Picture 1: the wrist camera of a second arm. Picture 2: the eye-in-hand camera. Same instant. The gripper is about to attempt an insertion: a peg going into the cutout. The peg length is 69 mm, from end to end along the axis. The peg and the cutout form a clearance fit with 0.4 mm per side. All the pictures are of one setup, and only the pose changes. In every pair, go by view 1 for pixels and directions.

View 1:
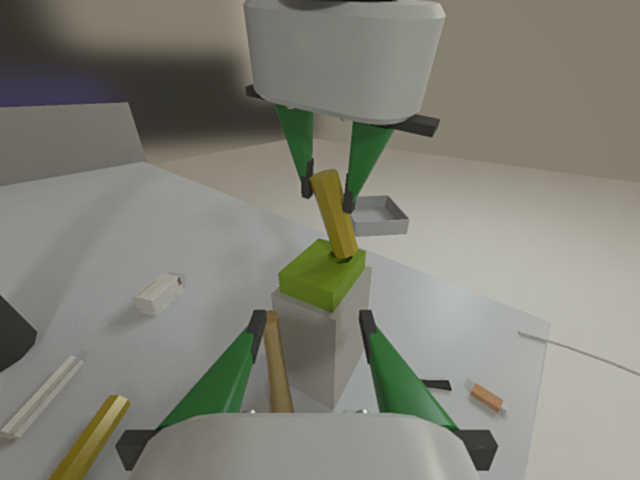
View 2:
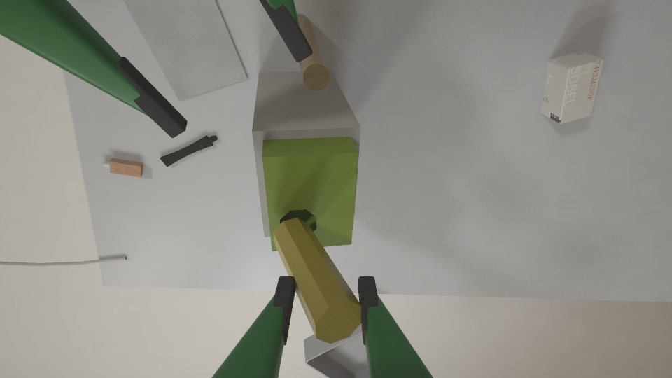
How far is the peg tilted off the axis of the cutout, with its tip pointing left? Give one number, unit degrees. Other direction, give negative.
-16
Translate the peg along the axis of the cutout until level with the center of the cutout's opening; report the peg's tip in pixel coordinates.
(345, 256)
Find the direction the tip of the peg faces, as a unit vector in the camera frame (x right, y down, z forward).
[0.29, 0.83, 0.48]

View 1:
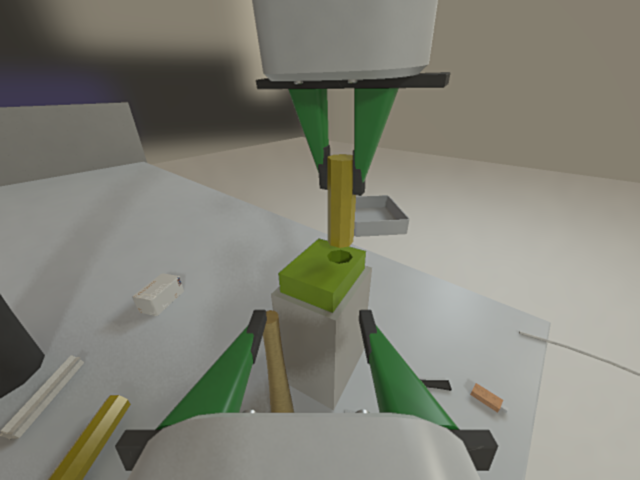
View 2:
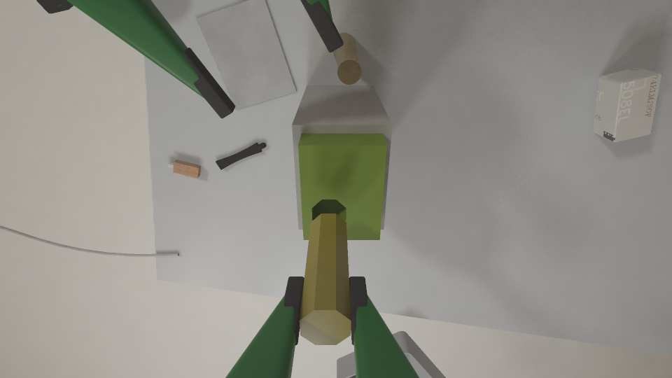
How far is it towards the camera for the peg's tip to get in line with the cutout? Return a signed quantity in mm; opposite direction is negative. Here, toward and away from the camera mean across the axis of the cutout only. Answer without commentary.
0
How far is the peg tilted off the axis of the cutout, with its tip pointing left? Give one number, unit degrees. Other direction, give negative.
0
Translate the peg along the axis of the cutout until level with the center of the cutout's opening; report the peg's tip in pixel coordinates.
(339, 256)
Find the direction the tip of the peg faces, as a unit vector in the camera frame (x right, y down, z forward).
[0.01, 0.87, 0.49]

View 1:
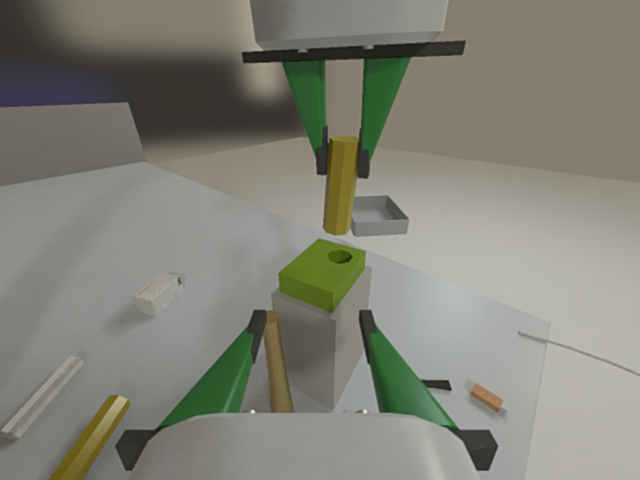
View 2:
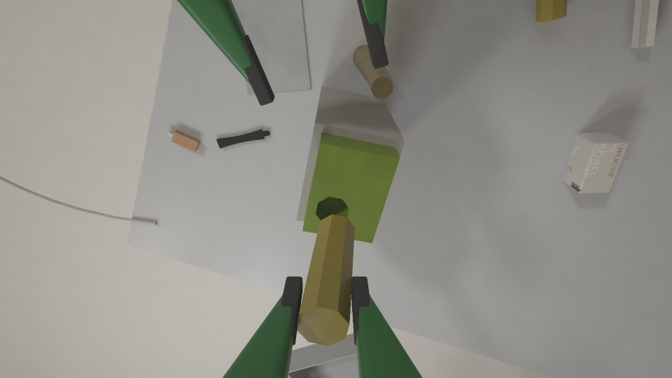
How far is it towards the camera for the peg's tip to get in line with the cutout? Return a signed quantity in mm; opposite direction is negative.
-5
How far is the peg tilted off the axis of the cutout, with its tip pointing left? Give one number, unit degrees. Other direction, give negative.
4
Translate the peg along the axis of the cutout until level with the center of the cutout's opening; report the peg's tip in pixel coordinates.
(335, 259)
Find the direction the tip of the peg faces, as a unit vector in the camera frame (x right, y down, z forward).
[-0.06, 0.84, 0.53]

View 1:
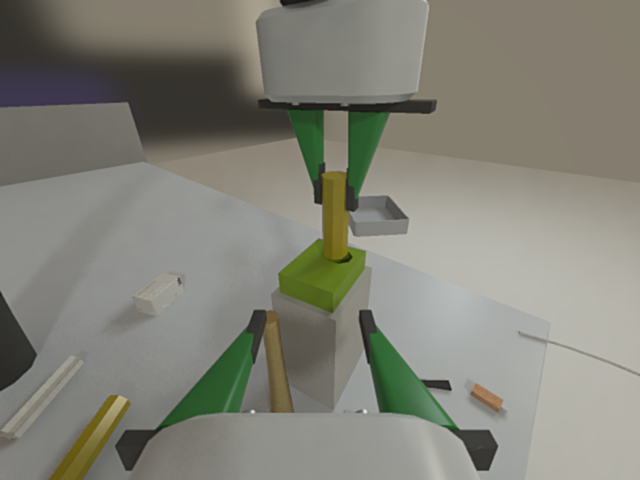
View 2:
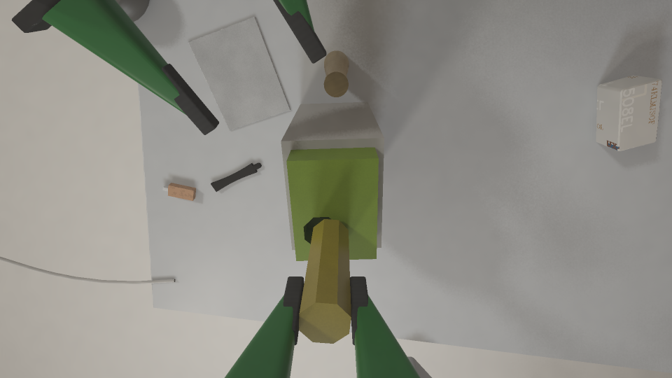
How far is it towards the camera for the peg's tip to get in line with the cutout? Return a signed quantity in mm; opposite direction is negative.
2
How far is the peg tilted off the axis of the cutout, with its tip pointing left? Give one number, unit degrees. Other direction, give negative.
0
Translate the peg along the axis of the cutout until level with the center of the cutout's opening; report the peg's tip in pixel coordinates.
(334, 254)
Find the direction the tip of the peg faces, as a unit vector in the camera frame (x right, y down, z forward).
[0.01, 0.85, 0.52]

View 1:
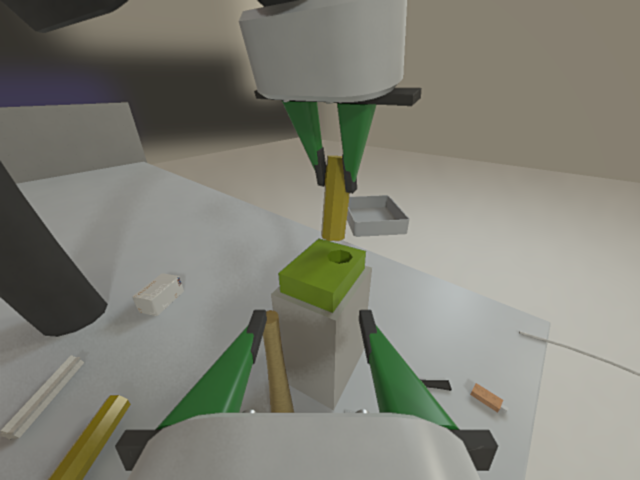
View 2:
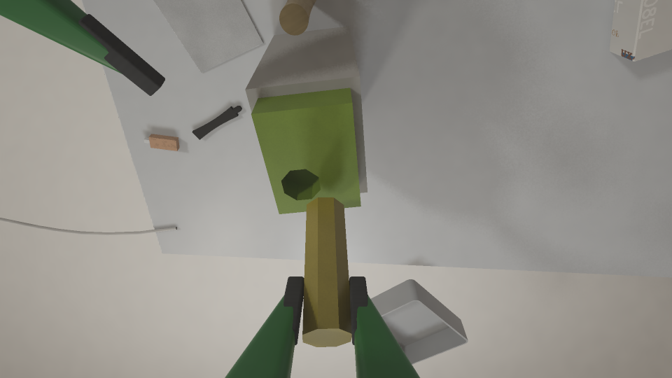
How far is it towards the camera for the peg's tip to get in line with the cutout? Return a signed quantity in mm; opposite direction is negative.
14
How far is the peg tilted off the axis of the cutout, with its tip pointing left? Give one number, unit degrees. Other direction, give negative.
4
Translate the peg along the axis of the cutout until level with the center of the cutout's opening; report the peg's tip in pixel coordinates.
(332, 247)
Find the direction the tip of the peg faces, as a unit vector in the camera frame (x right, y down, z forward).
[-0.07, 0.93, 0.36]

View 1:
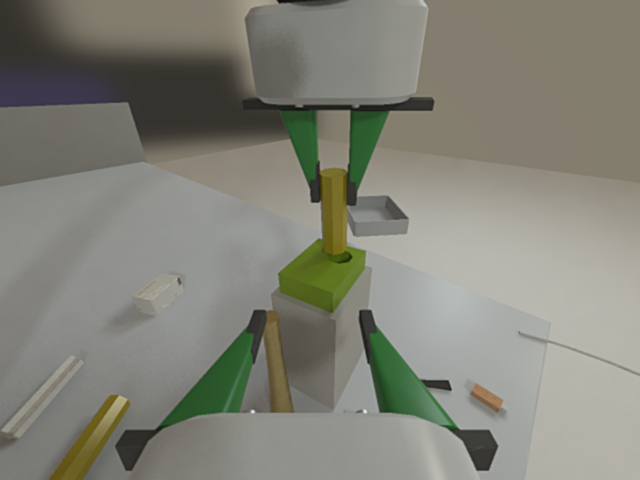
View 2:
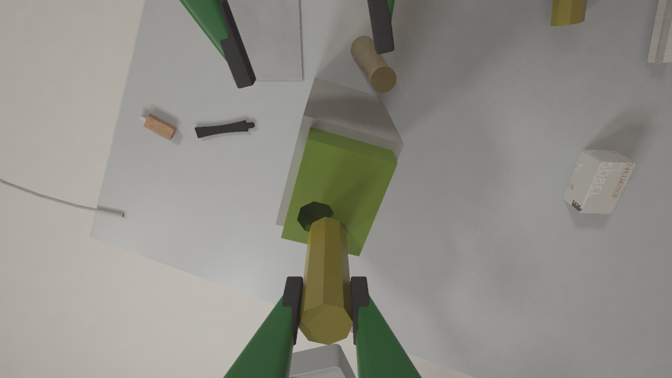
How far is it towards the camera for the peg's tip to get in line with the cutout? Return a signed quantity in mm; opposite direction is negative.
9
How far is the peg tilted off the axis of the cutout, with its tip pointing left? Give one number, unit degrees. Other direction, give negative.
-2
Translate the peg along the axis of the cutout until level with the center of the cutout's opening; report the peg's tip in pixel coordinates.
(334, 250)
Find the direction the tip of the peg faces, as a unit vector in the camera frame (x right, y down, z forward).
[0.04, 0.83, 0.55]
